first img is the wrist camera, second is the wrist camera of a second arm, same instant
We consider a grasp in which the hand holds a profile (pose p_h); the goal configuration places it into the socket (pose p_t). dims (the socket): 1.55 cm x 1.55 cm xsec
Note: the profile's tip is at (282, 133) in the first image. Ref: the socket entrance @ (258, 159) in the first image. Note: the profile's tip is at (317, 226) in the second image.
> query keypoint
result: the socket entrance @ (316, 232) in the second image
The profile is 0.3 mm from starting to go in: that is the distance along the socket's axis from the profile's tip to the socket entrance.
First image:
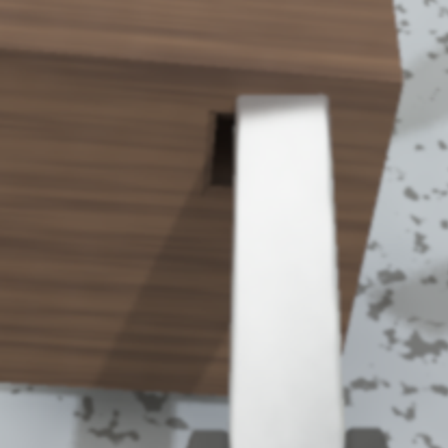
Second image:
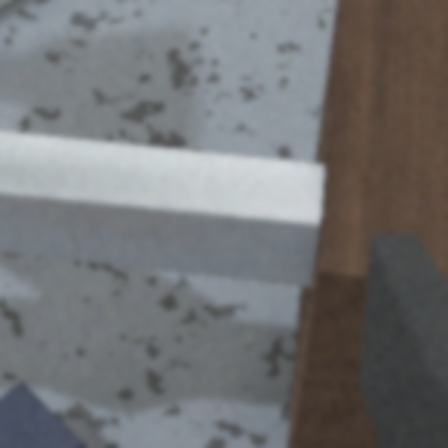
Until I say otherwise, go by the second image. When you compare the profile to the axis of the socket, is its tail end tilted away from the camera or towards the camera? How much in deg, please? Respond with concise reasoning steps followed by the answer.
If it were straight, the profile would be seen about 88° from end-on
It's seen about 88° from end-on
Its tail end leans 88 - 88 = 0°
Answer: 0°
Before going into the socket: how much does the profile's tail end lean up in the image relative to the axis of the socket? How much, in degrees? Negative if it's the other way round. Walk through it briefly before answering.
Tip at (317, 226)
50 mm back along its center line: (19, 194)
If it were straight, that would be at (18, 197)
The difference has a component of 3.1 px up in the image
At about 5.96 px/mm, that's 3.1 / 5.96 = 0.5 mm
Its tail end leans asin(0.5 / 50) = 1° that way, so its tip points down in the image
Answer: 1
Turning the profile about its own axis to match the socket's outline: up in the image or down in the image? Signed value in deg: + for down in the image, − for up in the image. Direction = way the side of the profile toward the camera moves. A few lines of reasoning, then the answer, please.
Across its tip, its midline runs from (312, 258) to (322, 193)
Matched to the socket, that would run from (313, 254) to (321, 197)
So it's rolled about 7° up in the image
Answer: 7
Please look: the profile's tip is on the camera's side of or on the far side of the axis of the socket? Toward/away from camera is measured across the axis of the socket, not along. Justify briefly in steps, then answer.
The second image: tip at (317, 226), socket at (316, 232)
The first image: tip at (282, 133), socket at (258, 159)
Let g be the gap along the axis, d the offset away from the second image's camera, and s the offset downward in the second image
s ≈ -1.1 mm
In the second image it looks 0.0 mm out along the axis: 1.0 g + 0.03 d = 0.0
In the first image it looks 4.0 mm across the axis (right is positive): -0.71 d + 0.71 s = 4.0
Solving: g = 0.2 mm, d = -6.7 mm
Answer: Camera's side
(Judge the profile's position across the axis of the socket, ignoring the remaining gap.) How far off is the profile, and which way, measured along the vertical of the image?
1.1 mm toward the top
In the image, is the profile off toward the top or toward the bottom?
Top
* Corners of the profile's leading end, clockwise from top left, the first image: (235, 95), (328, 94), (327, 168), (239, 169)
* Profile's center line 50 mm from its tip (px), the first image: (285, 359)
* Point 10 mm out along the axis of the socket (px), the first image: (259, 199)
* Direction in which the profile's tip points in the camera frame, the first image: [-0.01, -0.81, 0.59]
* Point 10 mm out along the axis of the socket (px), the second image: (257, 227)
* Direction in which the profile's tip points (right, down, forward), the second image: [0.99, 0.11, -0.11]
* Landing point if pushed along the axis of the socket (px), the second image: (319, 226)
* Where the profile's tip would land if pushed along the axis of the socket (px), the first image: (282, 132)
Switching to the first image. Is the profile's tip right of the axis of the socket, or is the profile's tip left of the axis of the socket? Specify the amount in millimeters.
Right, 4.1 mm
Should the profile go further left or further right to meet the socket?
left
